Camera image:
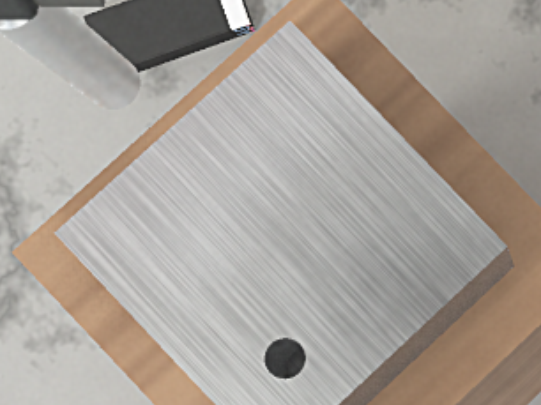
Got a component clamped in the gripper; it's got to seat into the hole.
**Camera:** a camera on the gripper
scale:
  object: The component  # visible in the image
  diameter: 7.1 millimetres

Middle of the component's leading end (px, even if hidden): [115, 85]
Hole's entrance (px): [285, 358]
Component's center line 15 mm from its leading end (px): [65, 45]
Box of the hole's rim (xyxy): [264, 338, 305, 378]
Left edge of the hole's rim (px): [264, 358]
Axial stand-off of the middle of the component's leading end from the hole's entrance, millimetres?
Unclear from nearly end-on: roughly 55 to 80 mm. A side view would settle it.
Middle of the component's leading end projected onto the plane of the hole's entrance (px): [254, 204]
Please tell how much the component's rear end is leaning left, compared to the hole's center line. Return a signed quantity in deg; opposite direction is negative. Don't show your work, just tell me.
+1
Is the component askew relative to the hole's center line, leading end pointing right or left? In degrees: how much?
1 degree right
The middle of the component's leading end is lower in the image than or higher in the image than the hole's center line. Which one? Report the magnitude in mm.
28.9 mm higher
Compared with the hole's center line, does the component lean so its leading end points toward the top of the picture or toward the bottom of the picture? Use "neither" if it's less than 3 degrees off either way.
neither
